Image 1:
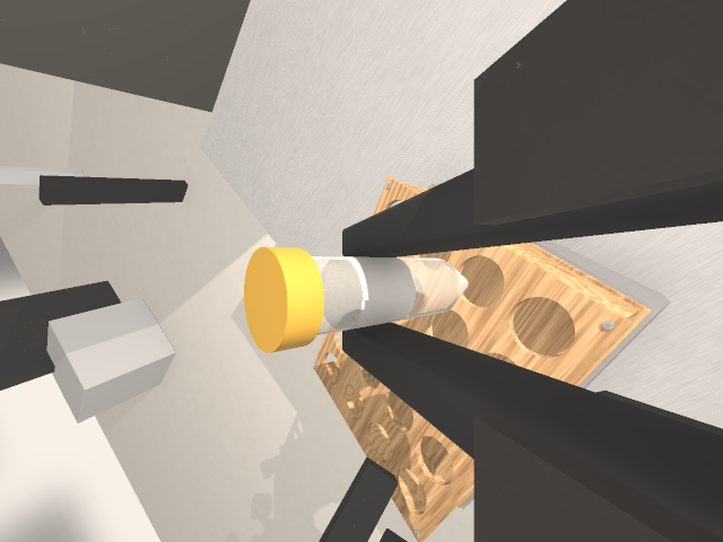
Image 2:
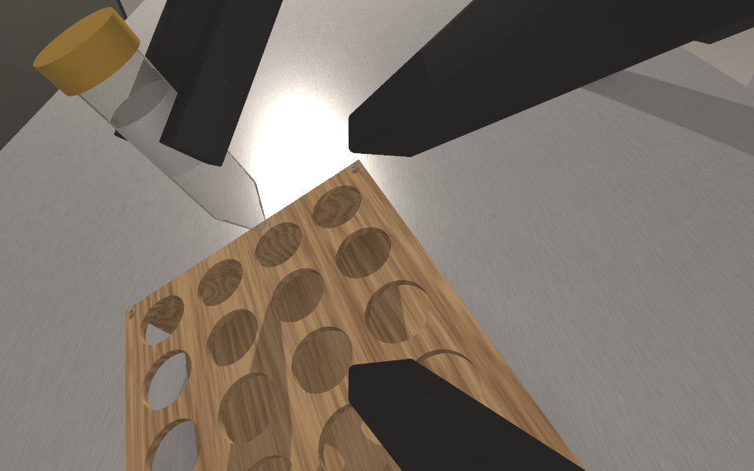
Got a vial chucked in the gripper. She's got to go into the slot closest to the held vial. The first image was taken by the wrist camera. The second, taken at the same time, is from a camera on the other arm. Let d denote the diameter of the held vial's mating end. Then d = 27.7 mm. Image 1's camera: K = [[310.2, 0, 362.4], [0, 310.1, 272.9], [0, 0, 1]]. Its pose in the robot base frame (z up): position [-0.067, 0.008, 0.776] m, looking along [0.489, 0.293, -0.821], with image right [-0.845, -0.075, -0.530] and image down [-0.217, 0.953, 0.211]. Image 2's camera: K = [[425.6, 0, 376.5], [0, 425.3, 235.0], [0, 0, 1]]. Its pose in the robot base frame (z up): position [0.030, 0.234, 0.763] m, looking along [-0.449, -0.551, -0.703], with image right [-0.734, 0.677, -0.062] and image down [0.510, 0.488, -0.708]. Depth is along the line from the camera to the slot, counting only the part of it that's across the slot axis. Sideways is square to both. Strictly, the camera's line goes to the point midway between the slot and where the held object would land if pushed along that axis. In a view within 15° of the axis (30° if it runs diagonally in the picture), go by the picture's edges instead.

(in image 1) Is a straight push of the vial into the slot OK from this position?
Yes. It's lined up and straight, so guide it straight in.
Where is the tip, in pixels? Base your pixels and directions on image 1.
(462, 283)
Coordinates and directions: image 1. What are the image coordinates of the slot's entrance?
(478, 281)
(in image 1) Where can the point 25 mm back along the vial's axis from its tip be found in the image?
(435, 285)
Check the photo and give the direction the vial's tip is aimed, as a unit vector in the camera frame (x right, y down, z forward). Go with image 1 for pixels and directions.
[0.76, -0.02, 0.65]
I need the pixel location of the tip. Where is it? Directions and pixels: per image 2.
(261, 226)
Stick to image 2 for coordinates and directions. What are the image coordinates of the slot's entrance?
(278, 244)
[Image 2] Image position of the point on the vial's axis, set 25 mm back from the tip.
(233, 197)
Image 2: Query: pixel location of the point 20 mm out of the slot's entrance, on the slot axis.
(258, 224)
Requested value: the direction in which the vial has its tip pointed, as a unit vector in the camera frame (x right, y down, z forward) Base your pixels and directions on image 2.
[0.37, 0.56, 0.74]
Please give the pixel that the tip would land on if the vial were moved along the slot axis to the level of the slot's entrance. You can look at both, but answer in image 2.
(278, 243)
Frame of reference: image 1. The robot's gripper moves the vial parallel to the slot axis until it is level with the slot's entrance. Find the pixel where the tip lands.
(478, 282)
